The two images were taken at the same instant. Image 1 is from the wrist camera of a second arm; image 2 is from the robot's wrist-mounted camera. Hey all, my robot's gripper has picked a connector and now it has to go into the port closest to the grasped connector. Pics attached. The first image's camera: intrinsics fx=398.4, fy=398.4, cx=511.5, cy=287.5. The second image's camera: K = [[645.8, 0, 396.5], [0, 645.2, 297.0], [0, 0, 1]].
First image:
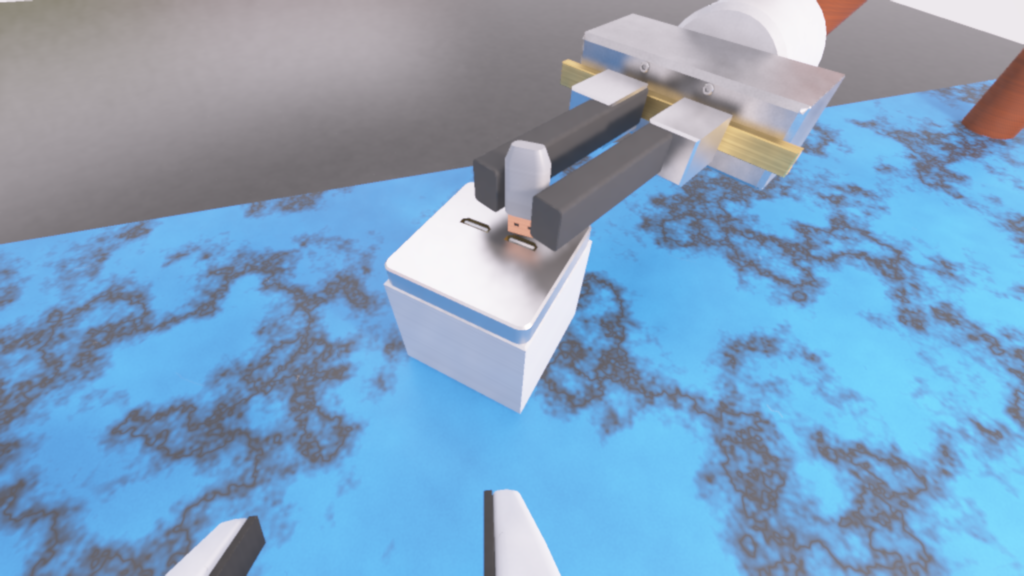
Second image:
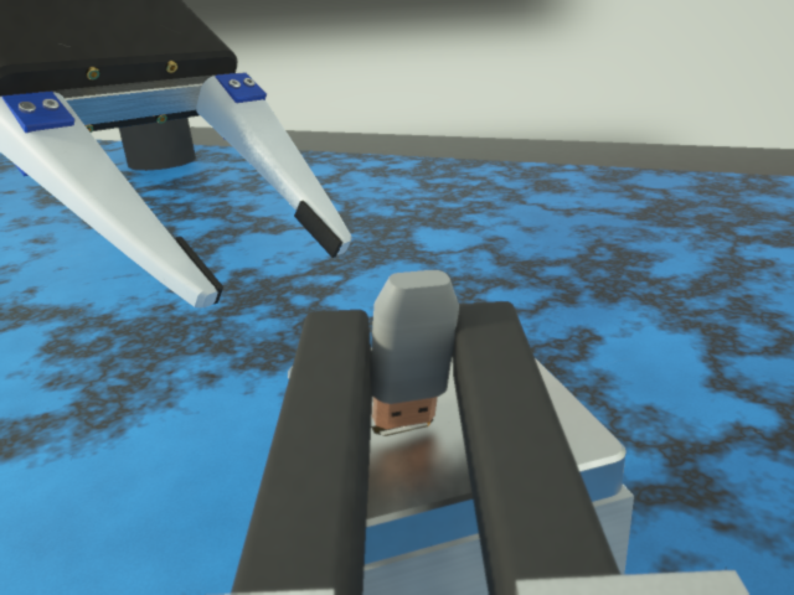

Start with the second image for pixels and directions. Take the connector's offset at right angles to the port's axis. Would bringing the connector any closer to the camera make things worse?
Yes

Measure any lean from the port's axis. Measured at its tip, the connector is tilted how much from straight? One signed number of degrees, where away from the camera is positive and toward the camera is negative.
+6°

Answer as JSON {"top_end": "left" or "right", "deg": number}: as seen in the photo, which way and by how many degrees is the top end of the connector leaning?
{"top_end": "right", "deg": 7}
